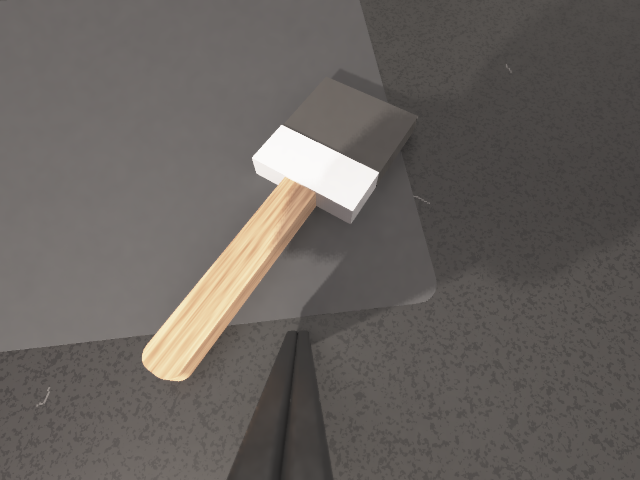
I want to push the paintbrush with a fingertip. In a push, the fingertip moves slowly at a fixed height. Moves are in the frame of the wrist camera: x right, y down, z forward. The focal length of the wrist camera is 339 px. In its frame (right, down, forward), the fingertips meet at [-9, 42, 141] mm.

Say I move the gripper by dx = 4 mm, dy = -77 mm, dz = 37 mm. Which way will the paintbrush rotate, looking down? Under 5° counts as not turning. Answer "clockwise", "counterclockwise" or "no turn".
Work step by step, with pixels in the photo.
The push goes from [298, 339] to [309, 172].
In the photo, it goes mostly up.
The center of mass is at [306, 183].
The push's line passes through the center of mass.
Pushing up, through the center of mass, slides it with almost no turn.
Answer: no turn

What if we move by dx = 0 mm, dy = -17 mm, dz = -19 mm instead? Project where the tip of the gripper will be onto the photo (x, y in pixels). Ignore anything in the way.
[294, 307]
